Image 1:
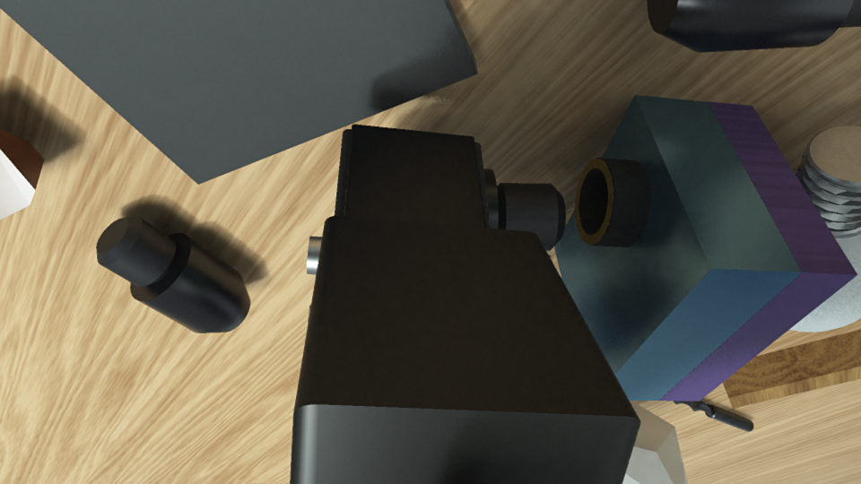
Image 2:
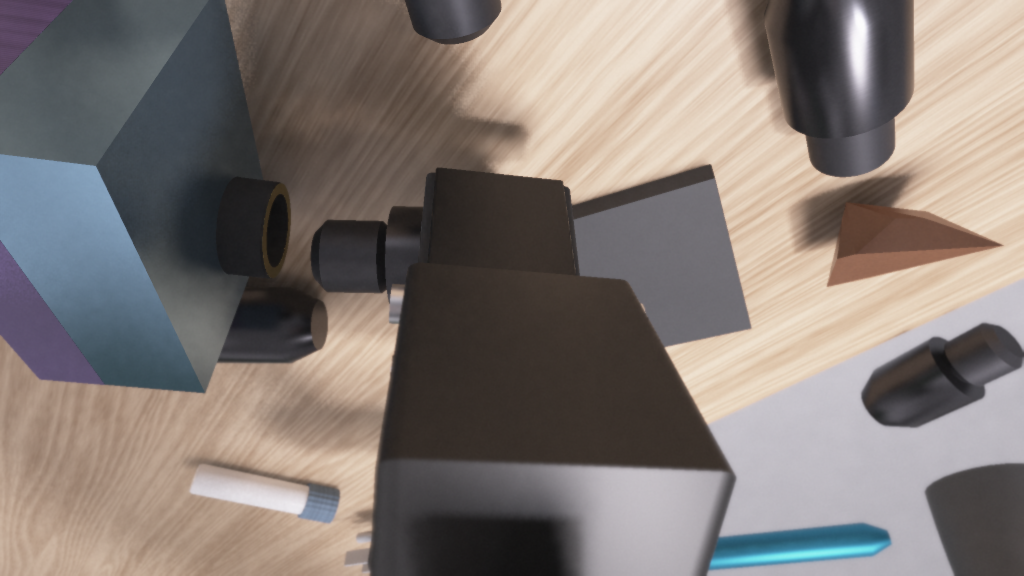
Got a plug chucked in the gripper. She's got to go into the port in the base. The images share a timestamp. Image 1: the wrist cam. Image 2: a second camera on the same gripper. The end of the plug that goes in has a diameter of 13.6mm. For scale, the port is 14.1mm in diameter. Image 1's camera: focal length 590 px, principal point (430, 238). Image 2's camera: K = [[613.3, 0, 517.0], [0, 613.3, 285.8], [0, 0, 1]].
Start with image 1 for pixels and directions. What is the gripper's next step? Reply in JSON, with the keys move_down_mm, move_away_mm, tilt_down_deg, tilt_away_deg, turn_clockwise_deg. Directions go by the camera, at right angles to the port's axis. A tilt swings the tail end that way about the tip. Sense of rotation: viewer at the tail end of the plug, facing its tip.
{"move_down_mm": -3.6, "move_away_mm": 3.4, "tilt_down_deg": -3, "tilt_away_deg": -6, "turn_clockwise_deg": 0}
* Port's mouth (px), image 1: (592, 201)
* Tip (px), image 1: (559, 217)
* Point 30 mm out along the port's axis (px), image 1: (452, 192)
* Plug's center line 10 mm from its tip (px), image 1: (509, 216)
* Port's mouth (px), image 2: (277, 230)
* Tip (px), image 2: (317, 255)
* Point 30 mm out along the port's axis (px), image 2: (436, 249)
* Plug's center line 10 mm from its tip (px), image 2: (372, 256)
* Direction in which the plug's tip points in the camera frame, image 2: [-1.00, -0.02, -0.05]
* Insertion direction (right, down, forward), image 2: [-0.99, -0.11, -0.11]
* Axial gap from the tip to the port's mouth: 8.5 mm
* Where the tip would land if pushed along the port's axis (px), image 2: (270, 250)
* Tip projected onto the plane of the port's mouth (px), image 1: (598, 219)
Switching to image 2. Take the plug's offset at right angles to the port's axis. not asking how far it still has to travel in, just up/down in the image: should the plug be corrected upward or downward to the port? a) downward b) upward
b
